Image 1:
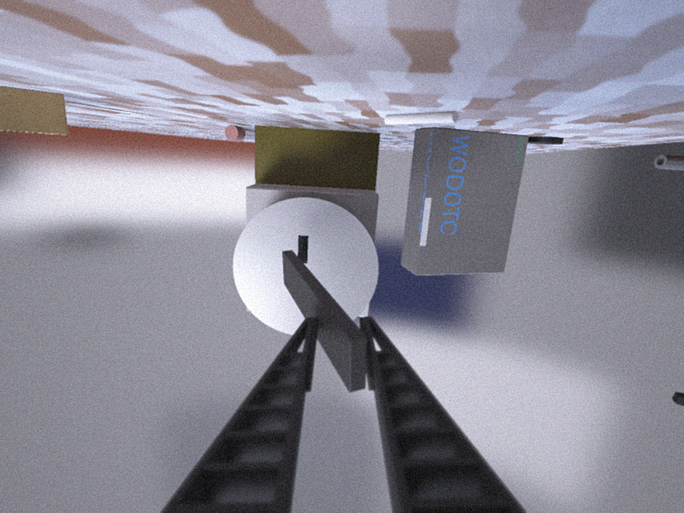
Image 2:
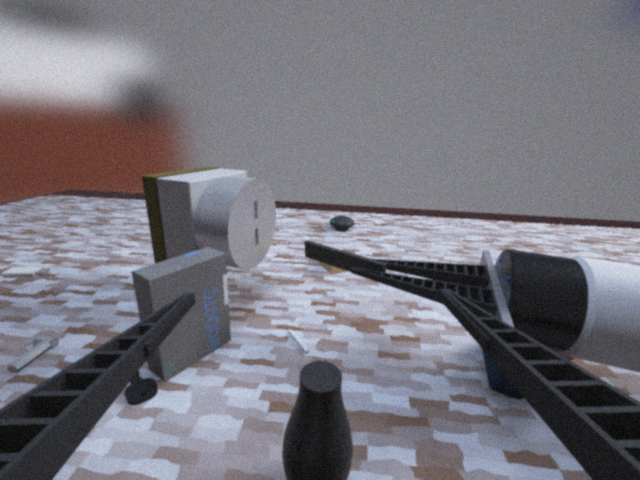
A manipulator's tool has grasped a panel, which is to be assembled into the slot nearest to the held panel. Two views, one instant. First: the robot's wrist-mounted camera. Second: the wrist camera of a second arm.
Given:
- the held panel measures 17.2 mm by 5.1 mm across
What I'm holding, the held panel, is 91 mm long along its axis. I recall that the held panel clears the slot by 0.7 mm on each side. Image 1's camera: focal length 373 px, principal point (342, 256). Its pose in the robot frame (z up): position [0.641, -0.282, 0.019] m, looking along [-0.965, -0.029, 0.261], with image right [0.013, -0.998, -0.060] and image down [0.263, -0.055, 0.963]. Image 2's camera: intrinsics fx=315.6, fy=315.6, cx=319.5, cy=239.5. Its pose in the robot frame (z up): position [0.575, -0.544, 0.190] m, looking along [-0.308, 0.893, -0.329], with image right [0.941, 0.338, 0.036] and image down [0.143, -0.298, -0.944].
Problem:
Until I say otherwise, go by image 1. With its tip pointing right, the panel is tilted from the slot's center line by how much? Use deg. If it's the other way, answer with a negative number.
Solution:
-19.7
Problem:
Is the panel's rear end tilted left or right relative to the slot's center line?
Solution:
right
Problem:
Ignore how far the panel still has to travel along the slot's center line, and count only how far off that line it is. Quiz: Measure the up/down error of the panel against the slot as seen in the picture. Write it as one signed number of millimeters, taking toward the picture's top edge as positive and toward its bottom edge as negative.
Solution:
+5.3 mm
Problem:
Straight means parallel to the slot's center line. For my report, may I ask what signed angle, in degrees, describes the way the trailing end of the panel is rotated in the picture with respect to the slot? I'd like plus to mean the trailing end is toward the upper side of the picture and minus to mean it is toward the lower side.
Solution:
-2.2°
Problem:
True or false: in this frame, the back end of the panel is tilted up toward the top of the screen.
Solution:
False
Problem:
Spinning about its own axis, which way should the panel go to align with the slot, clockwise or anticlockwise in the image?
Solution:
It should go clockwise.
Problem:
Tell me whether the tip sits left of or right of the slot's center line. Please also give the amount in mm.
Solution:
left, 2.4 mm
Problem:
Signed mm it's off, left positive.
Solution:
2.4 mm
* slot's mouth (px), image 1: (302, 249)
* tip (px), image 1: (287, 266)
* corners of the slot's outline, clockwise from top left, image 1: (298, 235), (308, 235), (307, 263), (297, 263)
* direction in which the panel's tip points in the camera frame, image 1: [-0.35, -0.28, 0.89]
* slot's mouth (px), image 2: (256, 236)
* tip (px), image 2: (306, 248)
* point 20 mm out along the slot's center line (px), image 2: (273, 239)
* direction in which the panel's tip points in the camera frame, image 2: [-0.77, -0.22, 0.60]
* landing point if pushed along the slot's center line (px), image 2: (258, 240)
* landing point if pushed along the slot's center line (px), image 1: (298, 241)
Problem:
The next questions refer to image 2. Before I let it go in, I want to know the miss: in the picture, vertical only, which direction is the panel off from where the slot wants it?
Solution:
Down
